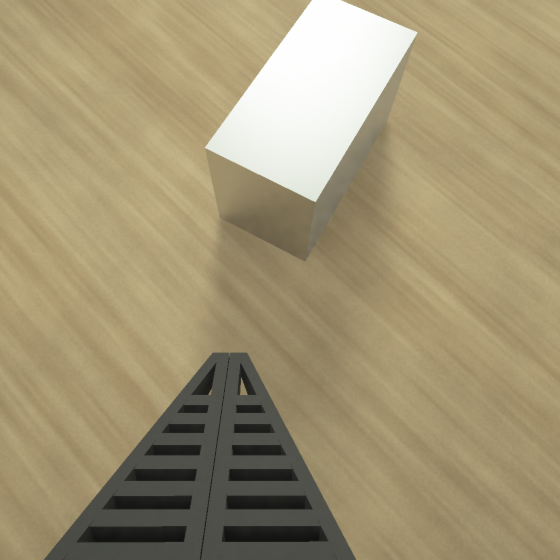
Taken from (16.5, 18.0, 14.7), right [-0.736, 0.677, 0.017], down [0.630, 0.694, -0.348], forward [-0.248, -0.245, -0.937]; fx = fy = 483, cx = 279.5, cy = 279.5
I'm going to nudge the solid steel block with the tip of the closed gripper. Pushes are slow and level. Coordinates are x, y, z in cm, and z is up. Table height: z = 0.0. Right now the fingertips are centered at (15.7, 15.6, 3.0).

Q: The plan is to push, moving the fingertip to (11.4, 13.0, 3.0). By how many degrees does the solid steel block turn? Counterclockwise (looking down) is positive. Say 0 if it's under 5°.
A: 0
